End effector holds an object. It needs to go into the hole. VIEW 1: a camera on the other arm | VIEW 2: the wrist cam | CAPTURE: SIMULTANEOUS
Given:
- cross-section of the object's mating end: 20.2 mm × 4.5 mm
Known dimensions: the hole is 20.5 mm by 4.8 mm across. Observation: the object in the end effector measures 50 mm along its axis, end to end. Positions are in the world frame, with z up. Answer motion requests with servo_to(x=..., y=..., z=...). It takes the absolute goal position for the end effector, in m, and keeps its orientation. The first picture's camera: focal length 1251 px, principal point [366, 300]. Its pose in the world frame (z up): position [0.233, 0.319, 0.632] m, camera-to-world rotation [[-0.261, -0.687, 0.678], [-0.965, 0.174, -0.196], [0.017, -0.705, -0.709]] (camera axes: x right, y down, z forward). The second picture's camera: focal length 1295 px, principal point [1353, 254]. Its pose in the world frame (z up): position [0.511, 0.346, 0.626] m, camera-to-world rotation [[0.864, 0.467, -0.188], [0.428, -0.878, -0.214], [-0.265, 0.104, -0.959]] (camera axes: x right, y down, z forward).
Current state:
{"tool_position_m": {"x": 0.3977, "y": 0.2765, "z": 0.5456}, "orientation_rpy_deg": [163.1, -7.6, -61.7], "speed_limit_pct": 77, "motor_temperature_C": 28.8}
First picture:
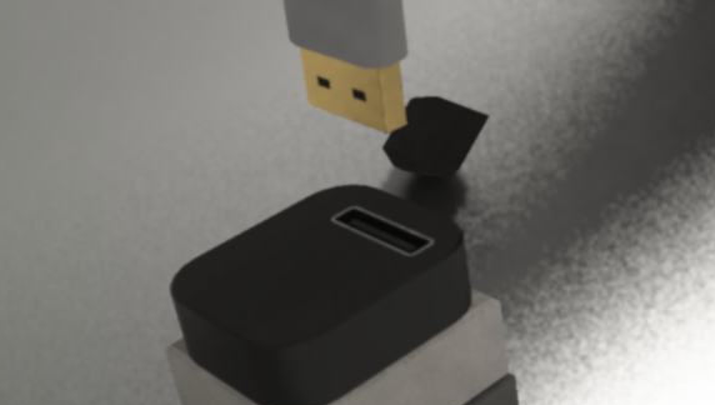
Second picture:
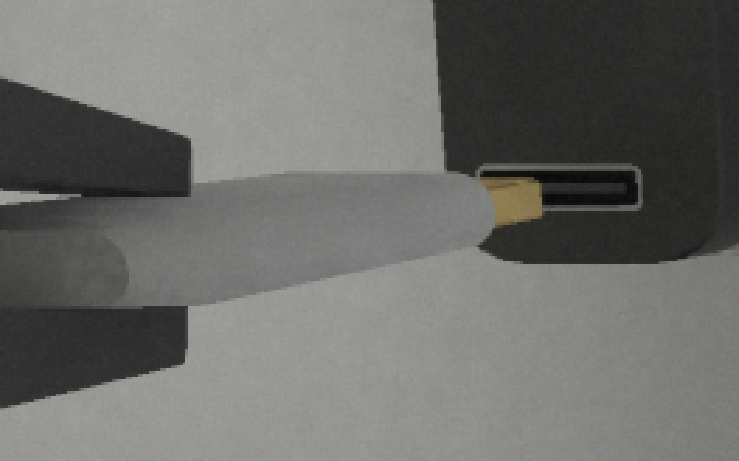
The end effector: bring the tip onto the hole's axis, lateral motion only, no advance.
servo_to(x=0.3968, y=0.2761, z=0.5459)
